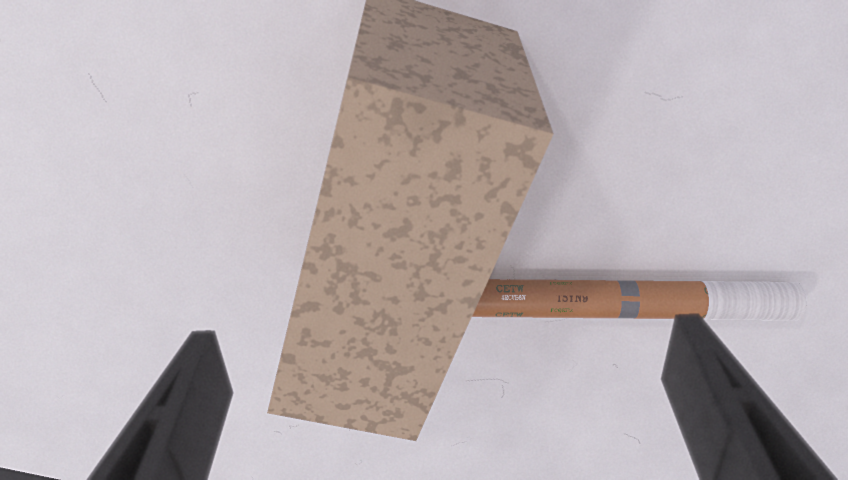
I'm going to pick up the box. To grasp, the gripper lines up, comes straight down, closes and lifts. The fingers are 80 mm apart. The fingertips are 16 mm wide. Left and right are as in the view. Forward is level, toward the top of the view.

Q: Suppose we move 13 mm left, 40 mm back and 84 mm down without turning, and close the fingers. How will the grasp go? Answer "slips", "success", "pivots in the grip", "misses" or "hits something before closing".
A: success

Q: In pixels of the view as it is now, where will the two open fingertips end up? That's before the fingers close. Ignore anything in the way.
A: (268, 259) and (521, 250)

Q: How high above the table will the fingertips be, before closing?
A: 54 mm

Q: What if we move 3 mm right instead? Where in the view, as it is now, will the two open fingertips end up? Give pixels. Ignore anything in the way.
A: (241, 362) and (684, 347)

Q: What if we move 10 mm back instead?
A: (233, 400) and (656, 387)

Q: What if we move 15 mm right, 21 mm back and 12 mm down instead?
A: (324, 392) and (701, 380)

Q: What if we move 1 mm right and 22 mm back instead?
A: (250, 441) and (651, 429)

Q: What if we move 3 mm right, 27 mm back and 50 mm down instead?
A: (296, 298) and (599, 287)

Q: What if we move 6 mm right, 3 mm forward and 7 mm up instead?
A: (246, 375) and (717, 360)

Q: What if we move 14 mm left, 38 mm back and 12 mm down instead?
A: (202, 442) and (552, 431)
